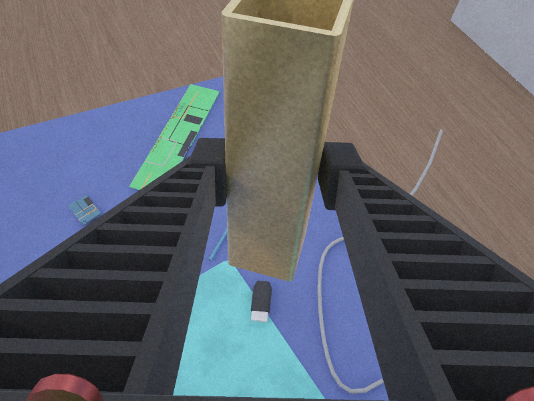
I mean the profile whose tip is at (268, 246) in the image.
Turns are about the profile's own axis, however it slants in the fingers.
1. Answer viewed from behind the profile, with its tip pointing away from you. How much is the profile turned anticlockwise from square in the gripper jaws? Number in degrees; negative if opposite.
-15
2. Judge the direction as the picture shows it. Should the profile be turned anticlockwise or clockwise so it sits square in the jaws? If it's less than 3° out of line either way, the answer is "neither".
Anticlockwise
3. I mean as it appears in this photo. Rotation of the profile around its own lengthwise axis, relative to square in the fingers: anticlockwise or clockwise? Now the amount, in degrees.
15° clockwise
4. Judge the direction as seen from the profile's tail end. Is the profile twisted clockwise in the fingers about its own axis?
Yes
